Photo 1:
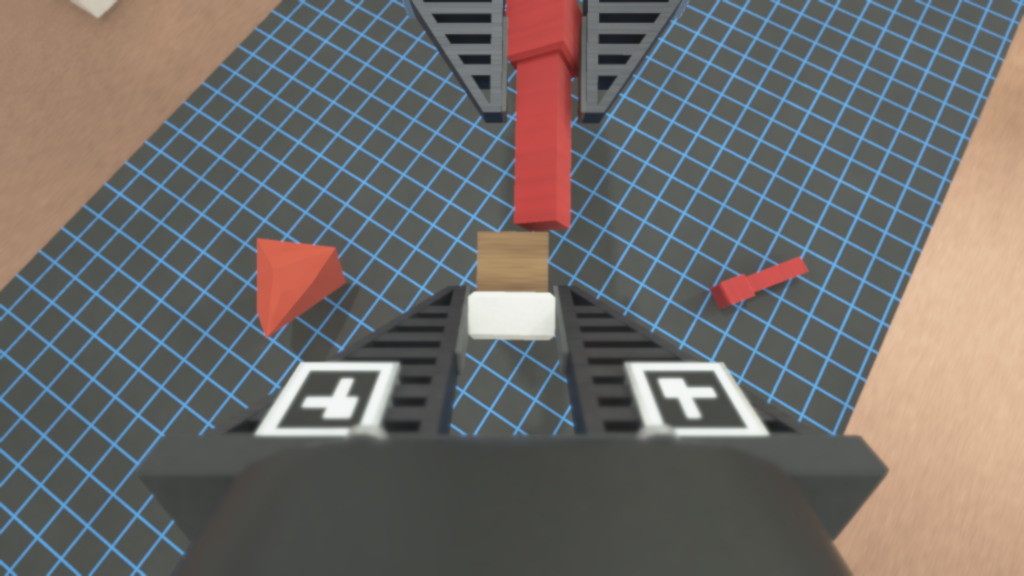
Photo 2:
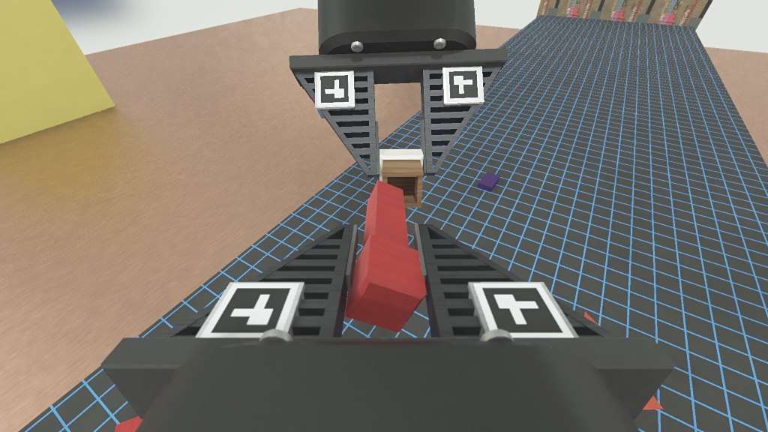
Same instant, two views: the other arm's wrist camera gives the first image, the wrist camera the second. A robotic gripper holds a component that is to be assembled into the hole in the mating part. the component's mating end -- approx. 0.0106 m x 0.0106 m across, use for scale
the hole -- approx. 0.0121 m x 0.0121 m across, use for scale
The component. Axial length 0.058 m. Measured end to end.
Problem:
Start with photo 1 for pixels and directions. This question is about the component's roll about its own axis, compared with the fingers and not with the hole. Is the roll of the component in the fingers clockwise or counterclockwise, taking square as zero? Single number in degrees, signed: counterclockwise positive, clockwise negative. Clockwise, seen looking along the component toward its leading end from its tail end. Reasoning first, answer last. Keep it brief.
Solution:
Across its leading end, its midline runs from (523, 227) to (563, 224)
Square in the fingers, that would run from (521, 226) to (564, 226)
So it's rolled about 24° clockwise
=> -24
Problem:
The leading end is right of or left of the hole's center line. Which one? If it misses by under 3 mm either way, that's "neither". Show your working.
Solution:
Leading end at (542, 226), hole at (513, 238)
Gap along the axis ≈ 3.1 mm
Pushed straight in, it lands at (542, 238)
Its miss has a component of 28.9 px right
Scale that way ≈ 4.1 px/mm
Offset = 28.9 / 4.1 = 7.0 mm
=> right
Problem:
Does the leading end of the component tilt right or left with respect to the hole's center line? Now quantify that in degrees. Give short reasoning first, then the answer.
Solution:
Leading end at (542, 226)
50 mm back along its center line: (545, 30)
If it were straight, that would be at (545, 30)
The difference has a component of 0.0 px right
At about 3.98 px/mm, that's 0.0 / 3.98 = 0.0 mm
Its tail end leans asin(0.0 / 50) = 0° that way
=> 0°
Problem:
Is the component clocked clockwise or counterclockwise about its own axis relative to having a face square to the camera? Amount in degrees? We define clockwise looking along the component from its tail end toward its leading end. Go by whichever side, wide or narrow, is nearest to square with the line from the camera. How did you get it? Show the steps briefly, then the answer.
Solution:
Across its leading end, its midline runs from (523, 227) to (563, 224)
Square to the camera, that would run from (521, 226) to (564, 226)
So it's rolled about 21° clockwise
=> 21° clockwise
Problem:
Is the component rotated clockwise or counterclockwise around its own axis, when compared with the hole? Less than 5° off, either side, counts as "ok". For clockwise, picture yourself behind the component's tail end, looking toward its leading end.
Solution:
clockwise
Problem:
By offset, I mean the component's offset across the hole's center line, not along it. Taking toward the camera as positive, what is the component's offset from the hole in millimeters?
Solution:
-0.8 mm
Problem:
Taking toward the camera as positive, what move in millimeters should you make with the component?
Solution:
0.8 mm
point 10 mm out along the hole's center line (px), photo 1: (514, 197)
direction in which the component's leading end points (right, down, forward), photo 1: [-0.02, 1.00, -0.06]
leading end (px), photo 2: (384, 195)
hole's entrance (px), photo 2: (402, 190)
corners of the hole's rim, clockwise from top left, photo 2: (387, 176), (418, 176), (416, 203), (387, 203)
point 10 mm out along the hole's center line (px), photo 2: (403, 202)
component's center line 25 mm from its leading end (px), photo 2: (384, 231)
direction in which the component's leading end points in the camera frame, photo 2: [0.00, -0.52, 0.86]
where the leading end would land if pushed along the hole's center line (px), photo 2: (384, 192)
